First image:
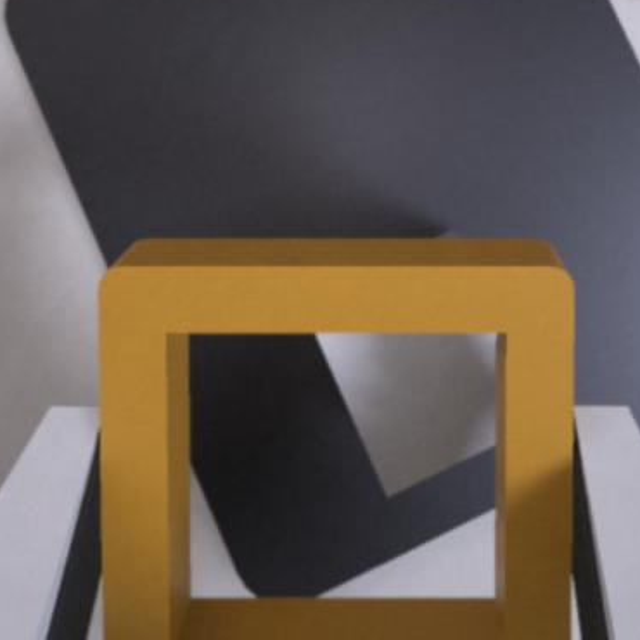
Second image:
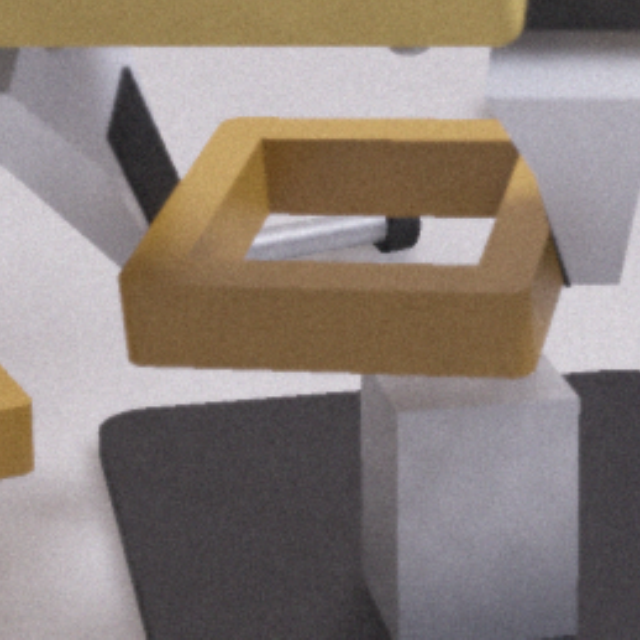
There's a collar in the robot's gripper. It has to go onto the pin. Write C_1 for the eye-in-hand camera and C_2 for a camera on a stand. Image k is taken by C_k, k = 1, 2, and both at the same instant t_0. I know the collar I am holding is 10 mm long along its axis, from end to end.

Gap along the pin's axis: 12 mm
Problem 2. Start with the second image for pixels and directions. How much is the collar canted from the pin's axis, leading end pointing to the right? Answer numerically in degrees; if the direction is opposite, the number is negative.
4.2
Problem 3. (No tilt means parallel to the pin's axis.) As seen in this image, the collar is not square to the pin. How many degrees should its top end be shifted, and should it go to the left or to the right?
4.2 degrees, to the right
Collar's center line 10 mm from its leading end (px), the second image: (362, 198)
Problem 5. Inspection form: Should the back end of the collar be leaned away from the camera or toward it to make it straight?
The back end should be leaned 8.2° away from the camera.
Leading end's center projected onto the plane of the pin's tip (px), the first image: (343, 415)
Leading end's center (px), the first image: (342, 449)
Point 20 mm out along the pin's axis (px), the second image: (466, 208)
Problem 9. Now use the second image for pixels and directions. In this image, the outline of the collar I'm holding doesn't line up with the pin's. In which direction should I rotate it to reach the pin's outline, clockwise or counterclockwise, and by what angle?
Counterclockwise, 24.3°.
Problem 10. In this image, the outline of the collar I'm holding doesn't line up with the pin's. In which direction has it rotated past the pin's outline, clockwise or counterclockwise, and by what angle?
Clockwise, 24.3°.
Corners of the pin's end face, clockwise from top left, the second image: (360, 349), (530, 336), (578, 397), (397, 412)
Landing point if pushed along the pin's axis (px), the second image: (370, 380)
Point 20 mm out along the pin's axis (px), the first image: (446, 423)
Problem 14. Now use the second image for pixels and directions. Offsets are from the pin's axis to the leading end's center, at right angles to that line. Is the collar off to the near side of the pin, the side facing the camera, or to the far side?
near
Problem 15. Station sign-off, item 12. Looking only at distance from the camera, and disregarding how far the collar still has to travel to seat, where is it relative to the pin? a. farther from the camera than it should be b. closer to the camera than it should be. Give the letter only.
b
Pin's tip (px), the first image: (431, 374)
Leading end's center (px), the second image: (369, 278)
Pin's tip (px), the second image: (466, 373)
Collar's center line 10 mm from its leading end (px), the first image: (336, 498)
